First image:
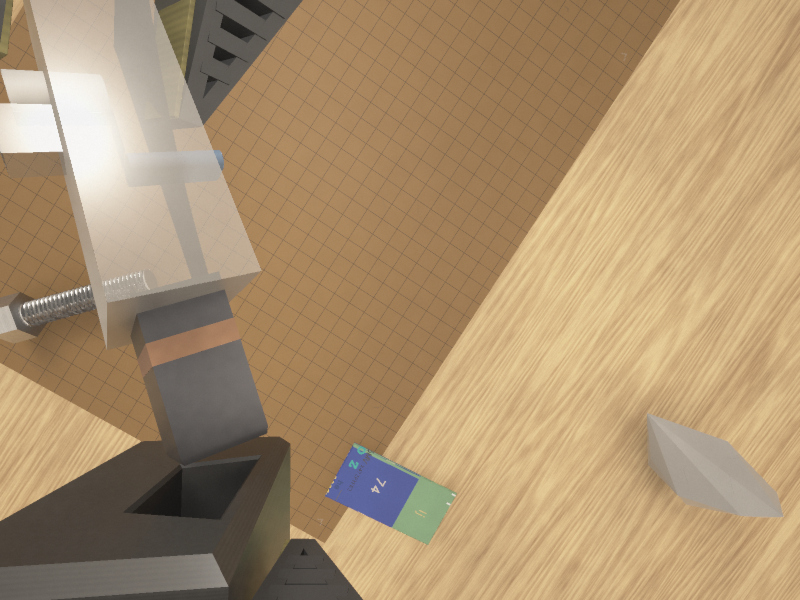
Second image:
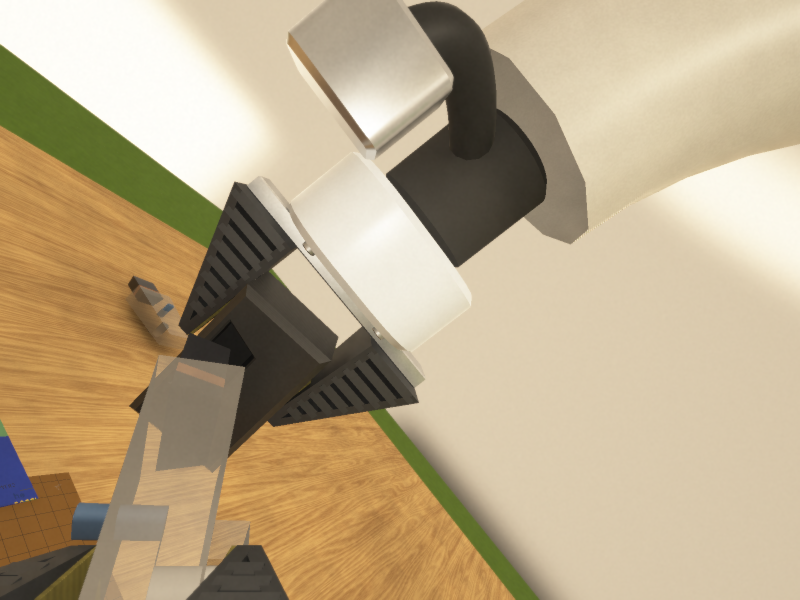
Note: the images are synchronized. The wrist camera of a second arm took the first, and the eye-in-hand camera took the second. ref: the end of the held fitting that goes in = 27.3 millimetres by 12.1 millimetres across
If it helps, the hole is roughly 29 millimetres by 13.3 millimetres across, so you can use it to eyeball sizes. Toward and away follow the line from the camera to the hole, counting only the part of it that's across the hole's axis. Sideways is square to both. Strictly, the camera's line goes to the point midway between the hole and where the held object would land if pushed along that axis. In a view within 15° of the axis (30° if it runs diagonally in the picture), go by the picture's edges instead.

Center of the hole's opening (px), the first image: [201, 482]
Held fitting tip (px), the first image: [212, 445]
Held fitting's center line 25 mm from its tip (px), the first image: [169, 306]
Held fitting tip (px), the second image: [204, 371]
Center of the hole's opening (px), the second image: [215, 366]
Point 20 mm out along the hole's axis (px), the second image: [188, 396]
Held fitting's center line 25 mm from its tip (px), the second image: [188, 431]
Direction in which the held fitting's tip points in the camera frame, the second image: [-0.21, -0.47, 0.86]
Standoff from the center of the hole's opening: 6 mm
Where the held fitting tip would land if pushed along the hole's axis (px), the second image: [211, 363]
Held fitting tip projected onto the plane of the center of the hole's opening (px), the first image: [211, 481]
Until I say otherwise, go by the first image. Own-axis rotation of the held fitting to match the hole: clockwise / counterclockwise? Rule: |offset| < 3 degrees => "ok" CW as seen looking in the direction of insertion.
Clockwise
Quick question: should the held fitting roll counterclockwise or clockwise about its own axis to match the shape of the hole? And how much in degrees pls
Clockwise, 28 degrees
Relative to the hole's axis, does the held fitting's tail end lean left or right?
Left
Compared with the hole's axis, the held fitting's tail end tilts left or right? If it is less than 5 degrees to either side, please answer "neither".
Left
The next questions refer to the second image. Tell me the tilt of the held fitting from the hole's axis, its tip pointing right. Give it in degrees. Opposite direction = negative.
-18
